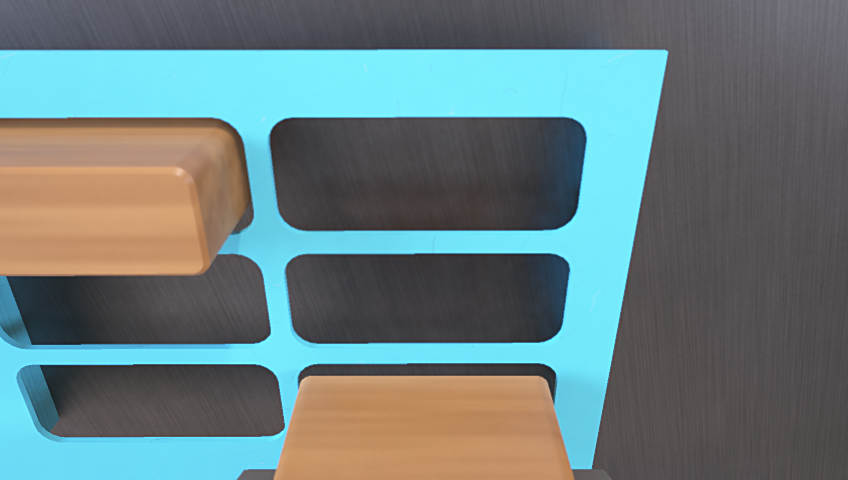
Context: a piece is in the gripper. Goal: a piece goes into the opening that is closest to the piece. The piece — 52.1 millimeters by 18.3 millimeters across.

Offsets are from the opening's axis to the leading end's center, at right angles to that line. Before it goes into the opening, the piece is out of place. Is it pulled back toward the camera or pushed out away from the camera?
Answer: Pulled back
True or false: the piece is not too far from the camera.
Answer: True
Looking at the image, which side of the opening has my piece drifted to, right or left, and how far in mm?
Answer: Left, 0.8 mm
